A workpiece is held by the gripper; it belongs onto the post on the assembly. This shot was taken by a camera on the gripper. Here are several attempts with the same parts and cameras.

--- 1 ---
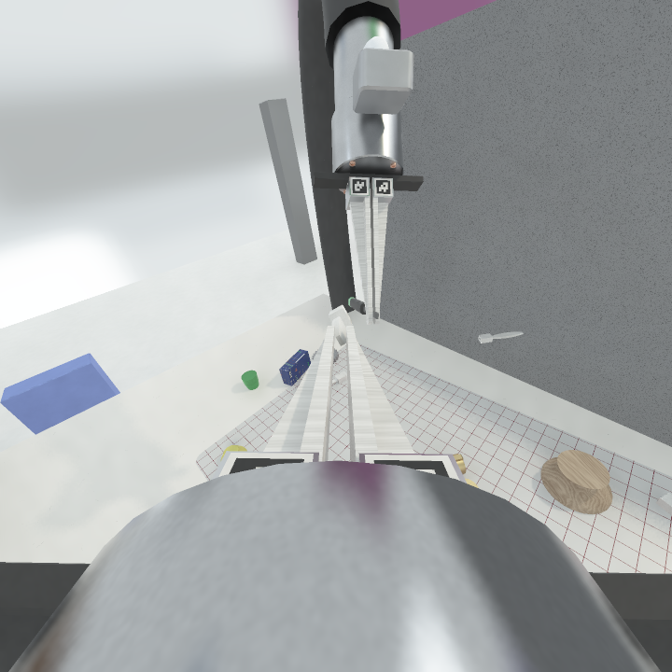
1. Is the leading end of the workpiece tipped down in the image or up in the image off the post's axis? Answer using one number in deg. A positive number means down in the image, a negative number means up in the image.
-1

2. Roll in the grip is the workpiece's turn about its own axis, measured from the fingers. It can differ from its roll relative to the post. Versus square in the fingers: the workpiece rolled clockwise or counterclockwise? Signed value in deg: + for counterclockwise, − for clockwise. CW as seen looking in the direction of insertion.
+30

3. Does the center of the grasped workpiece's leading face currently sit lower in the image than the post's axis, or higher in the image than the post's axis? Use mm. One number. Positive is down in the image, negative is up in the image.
-1.2

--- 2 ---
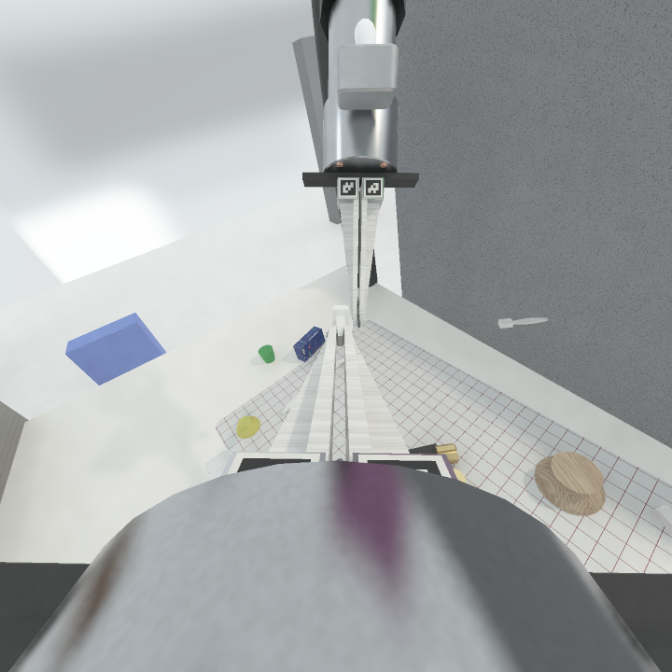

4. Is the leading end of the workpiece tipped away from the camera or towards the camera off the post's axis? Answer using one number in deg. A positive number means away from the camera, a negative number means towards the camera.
+6

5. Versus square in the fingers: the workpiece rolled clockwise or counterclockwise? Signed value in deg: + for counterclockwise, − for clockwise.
0

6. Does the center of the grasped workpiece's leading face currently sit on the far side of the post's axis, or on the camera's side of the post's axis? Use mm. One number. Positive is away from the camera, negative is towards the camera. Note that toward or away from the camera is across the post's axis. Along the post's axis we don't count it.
-13.1
